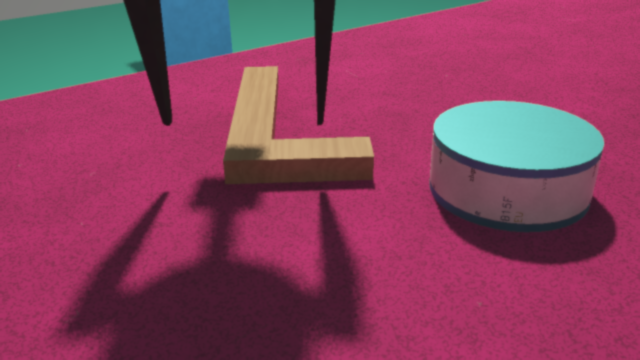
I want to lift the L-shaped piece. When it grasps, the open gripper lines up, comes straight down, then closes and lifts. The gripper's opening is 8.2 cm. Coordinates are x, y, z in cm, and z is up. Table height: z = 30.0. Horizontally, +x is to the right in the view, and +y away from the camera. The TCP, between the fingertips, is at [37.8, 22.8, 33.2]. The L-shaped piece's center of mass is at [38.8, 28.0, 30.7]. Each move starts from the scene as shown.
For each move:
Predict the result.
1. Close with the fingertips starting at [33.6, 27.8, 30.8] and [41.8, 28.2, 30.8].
It's held firmly, and lifts cleanly.
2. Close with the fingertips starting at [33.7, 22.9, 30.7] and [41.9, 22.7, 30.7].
A finger hits the L-shaped piece on the way in.
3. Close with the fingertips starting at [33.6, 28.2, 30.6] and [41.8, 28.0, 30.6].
It's held firmly, and lifts cleanly.
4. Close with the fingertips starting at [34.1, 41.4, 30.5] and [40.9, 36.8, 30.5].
A finger catches its edge, and pushes it aside.
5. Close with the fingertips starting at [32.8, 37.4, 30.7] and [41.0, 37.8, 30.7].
It's held firmly, and lifts cleanly.
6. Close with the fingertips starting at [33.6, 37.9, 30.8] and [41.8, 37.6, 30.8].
It's held firmly, and lifts cleanly.
